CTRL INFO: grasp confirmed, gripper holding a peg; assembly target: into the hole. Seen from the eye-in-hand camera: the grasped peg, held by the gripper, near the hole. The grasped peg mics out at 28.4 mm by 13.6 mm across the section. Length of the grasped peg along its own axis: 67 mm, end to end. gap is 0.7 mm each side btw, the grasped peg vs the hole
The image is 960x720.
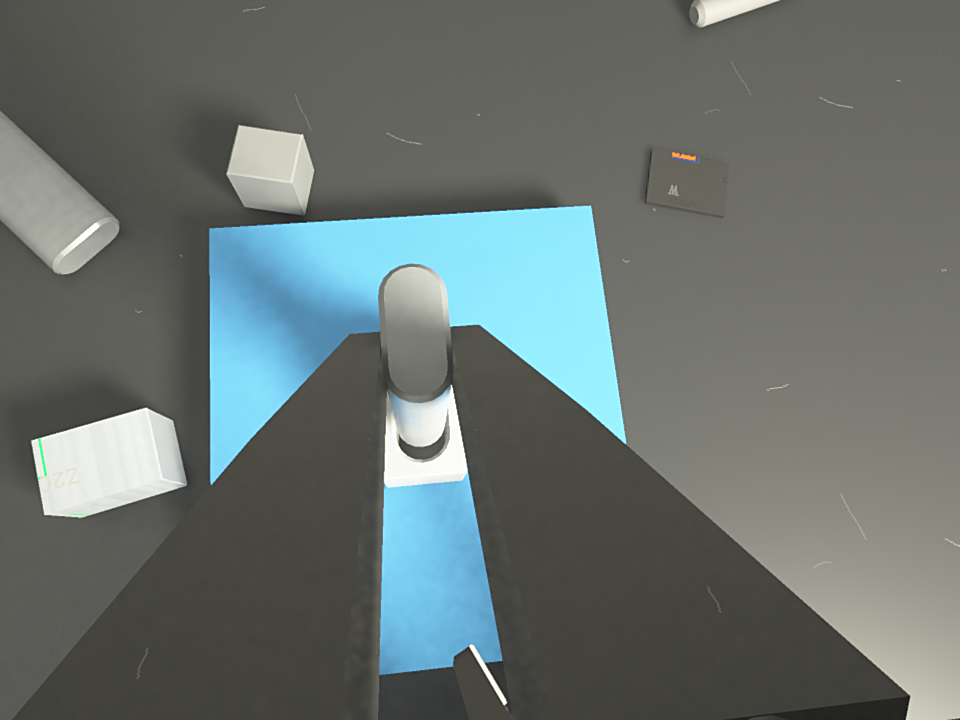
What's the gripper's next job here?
Move the peg 1.7 mm down in the image. Then push it straight in.
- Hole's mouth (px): (419, 408)
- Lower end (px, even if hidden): (418, 397)
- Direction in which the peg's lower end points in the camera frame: [-0.08, 0.25, 0.97]
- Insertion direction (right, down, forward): [-0.07, 0.25, 0.97]
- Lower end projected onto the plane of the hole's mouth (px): (418, 403)
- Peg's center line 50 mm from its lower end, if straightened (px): (414, 351)
